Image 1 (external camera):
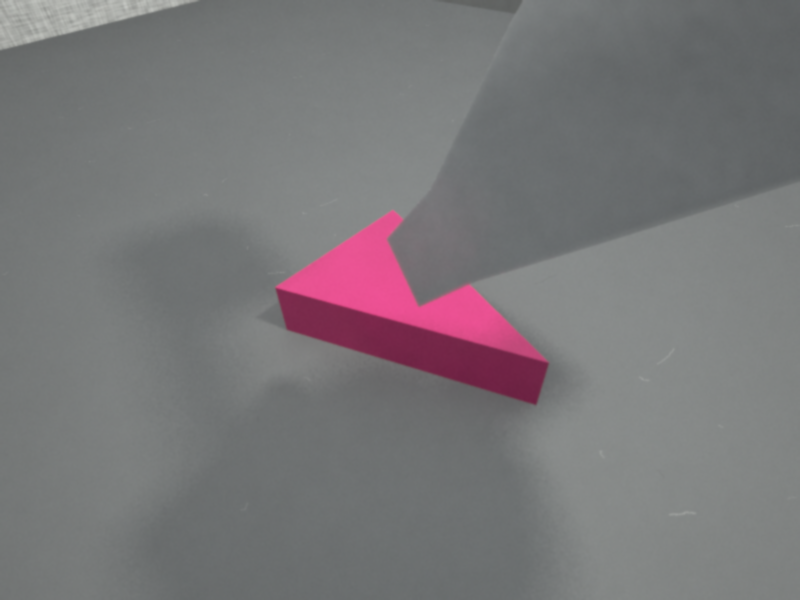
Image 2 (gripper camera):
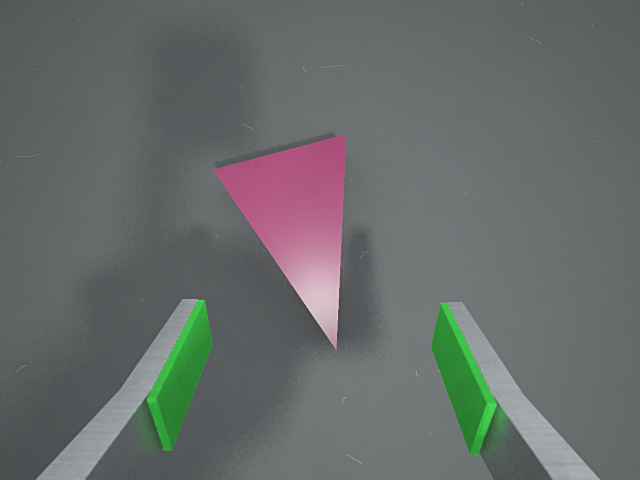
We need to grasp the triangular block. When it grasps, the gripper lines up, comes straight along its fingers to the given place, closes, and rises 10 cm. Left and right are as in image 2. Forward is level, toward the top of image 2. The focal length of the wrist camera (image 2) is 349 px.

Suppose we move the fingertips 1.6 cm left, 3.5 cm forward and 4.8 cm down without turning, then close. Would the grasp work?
No.

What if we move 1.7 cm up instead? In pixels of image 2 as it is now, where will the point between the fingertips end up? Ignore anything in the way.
(321, 325)
